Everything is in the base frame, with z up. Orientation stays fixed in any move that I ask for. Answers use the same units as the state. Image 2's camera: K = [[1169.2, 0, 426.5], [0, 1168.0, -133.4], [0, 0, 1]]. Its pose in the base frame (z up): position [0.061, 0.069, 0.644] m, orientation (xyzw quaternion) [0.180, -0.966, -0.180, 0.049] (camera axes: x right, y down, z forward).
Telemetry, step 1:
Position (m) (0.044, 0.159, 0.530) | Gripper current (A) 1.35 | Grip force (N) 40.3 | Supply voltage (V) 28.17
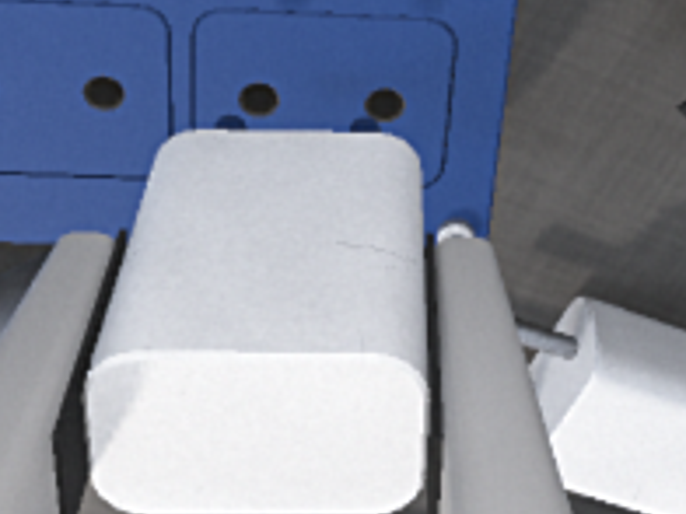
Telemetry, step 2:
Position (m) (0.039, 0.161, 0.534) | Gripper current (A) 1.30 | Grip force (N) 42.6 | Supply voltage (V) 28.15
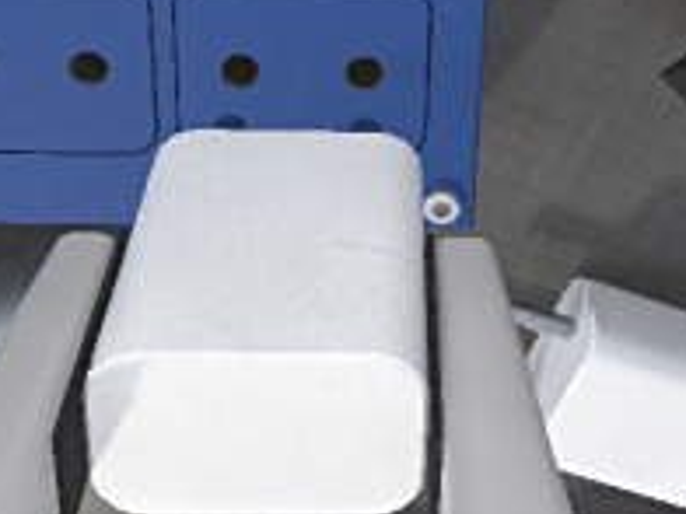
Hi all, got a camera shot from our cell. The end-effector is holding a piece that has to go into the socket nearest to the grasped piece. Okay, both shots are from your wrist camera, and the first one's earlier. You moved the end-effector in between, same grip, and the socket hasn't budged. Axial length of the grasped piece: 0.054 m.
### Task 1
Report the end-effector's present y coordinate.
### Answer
0.161

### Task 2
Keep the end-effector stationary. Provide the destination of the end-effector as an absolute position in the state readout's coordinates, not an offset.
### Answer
(0.039, 0.161, 0.534)

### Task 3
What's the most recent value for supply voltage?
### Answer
28.15 V
